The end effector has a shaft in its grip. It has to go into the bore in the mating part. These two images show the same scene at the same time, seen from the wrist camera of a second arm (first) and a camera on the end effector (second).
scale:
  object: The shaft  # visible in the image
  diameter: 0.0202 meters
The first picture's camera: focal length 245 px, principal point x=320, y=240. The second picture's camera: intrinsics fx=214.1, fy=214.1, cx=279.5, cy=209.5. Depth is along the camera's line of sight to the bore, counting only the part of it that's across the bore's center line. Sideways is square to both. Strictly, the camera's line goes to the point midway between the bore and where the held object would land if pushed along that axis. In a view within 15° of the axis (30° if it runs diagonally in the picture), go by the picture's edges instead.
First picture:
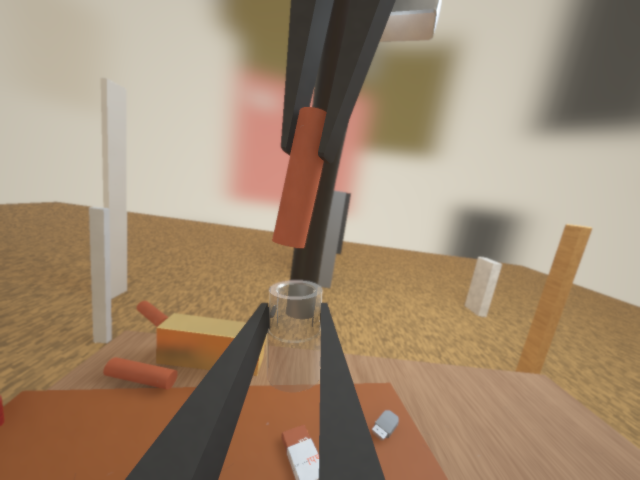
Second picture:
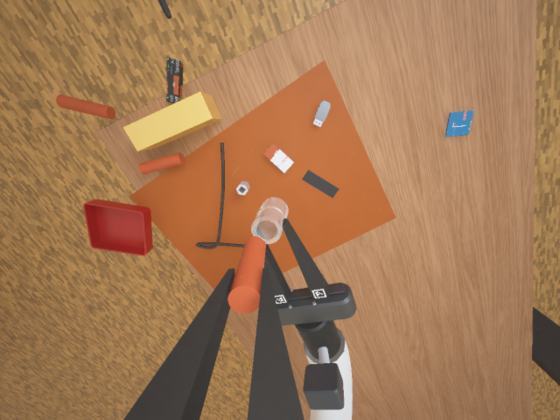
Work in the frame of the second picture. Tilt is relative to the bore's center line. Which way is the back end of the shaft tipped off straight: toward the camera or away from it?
The back end is tipped toward the camera.

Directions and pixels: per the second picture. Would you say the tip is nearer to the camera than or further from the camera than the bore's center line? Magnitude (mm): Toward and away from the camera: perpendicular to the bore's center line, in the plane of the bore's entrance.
3.7 mm further

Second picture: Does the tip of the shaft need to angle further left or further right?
Further right

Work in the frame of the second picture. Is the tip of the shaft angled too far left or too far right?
Too far left

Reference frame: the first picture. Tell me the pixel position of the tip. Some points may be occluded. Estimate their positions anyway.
x=288, y=243

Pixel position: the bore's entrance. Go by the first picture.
x=296, y=288

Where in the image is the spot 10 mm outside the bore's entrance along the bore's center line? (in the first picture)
x=296, y=273

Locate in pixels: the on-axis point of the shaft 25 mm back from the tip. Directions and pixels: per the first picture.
x=296, y=204

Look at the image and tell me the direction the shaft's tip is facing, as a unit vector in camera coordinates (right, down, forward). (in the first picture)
[-0.23, 0.97, 0.09]

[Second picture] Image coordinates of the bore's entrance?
x=266, y=230

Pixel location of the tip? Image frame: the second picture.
x=255, y=246

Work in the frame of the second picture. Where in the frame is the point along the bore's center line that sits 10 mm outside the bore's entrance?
x=264, y=235

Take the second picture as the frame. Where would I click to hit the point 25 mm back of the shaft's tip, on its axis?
x=252, y=258

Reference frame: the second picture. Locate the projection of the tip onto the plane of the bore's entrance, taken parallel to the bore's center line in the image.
x=261, y=231

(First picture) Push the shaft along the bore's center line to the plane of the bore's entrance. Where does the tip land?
x=287, y=288

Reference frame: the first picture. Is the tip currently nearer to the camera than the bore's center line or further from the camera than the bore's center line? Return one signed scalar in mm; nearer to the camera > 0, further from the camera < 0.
-0.6

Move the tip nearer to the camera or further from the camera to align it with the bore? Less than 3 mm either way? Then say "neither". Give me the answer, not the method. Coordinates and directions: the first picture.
neither
